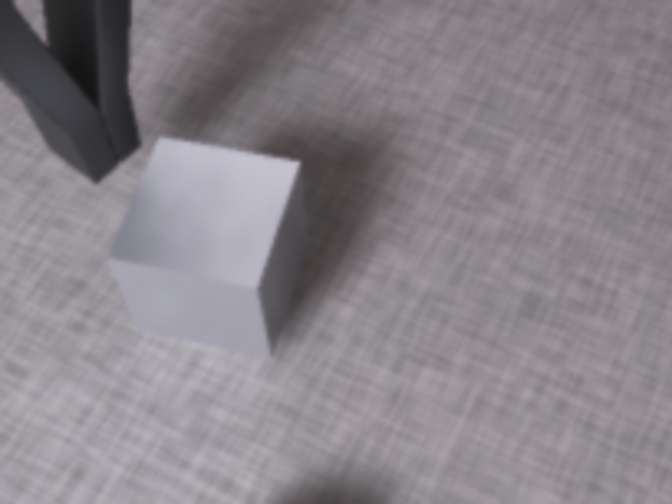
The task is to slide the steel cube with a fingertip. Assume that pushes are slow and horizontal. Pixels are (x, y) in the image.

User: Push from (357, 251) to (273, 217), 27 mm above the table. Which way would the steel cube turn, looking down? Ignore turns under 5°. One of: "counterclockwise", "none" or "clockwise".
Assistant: counterclockwise

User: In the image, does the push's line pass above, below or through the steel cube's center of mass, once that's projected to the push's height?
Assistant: Above it

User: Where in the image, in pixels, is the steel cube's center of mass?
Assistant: (216, 249)

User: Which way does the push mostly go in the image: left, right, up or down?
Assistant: left
